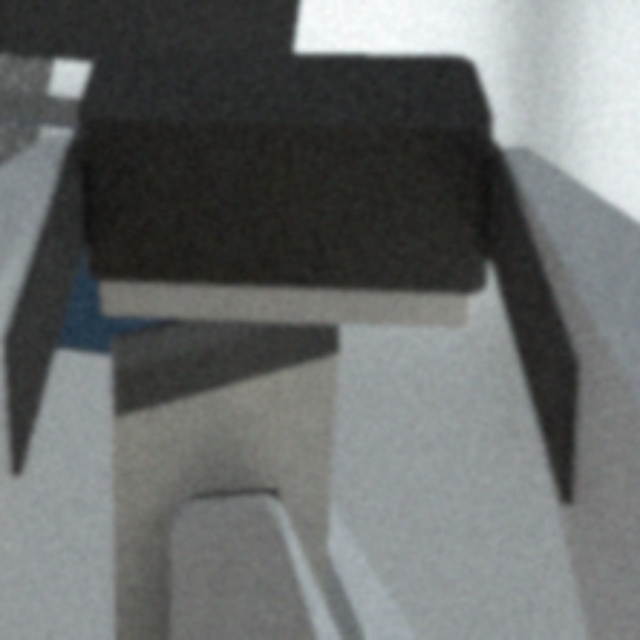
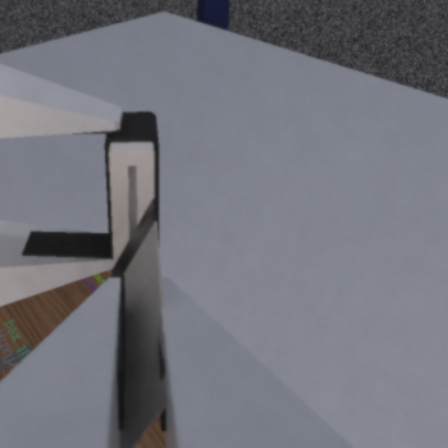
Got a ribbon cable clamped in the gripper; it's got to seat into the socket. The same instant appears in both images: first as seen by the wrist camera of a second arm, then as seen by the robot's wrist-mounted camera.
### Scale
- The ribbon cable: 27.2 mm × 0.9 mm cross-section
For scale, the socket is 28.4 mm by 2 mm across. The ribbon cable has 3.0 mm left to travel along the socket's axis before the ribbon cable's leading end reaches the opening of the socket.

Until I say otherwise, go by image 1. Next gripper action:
Swing the ribbon cable's tail end 2° right, pivoting on its leading end. Roll it 26° counterclockwise, as seen from its tail end. Shift the ribbon cable 5.7 mm right. Then slide it straight in.
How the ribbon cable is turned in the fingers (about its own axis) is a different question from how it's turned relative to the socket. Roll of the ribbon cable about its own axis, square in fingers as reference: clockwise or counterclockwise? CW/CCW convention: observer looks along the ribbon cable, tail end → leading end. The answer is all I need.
clockwise
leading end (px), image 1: (231, 306)
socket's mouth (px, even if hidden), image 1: (283, 283)
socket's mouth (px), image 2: (132, 212)
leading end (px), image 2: (132, 236)
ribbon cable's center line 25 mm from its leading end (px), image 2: (132, 303)
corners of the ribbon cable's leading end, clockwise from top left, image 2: (152, 199), (155, 200), (114, 271), (111, 270)
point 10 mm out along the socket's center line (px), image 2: (132, 234)
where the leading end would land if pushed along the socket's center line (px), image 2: (132, 230)
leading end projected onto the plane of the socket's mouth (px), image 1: (230, 283)
